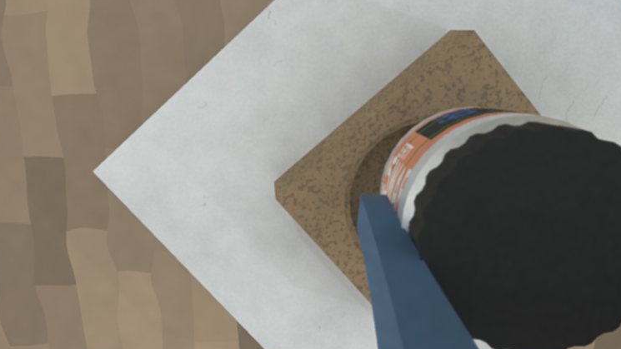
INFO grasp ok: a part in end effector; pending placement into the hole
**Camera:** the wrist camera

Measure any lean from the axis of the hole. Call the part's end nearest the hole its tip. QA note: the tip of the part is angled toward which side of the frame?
Right
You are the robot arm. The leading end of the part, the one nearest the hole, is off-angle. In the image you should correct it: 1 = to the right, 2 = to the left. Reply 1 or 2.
2
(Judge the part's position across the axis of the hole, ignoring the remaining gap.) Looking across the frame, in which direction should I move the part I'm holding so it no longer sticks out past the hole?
To the left.
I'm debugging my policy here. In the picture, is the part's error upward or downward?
Upward
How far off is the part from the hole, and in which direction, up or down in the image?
8 mm up
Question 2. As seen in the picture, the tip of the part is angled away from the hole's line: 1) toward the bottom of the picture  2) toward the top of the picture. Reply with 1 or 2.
1
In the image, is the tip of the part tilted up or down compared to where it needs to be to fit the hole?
down
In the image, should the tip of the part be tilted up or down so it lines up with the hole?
up
